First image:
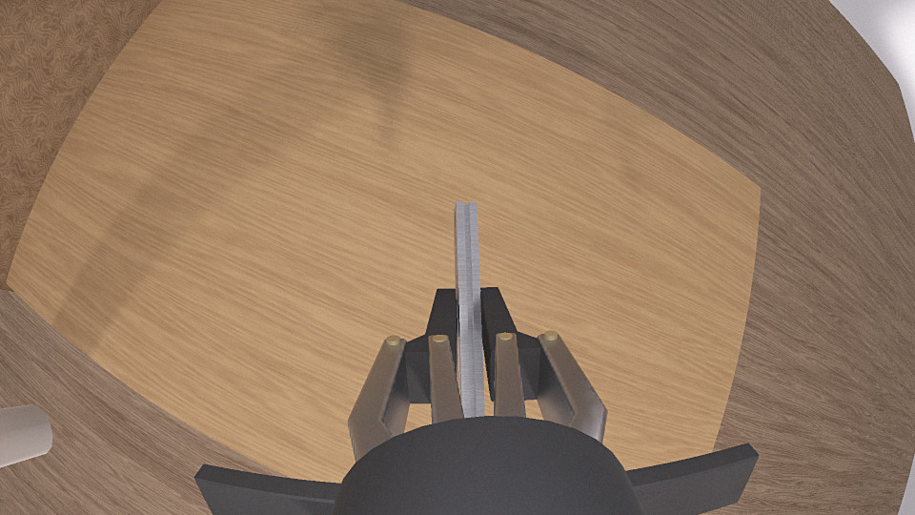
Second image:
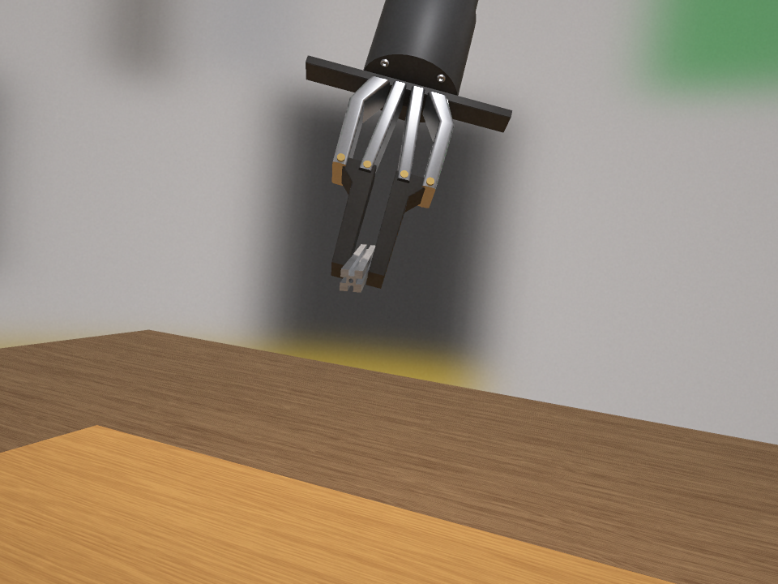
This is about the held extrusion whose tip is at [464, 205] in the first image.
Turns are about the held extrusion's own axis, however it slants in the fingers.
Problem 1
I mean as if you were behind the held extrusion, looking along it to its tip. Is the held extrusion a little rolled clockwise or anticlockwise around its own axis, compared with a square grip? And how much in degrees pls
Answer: 9.6° clockwise
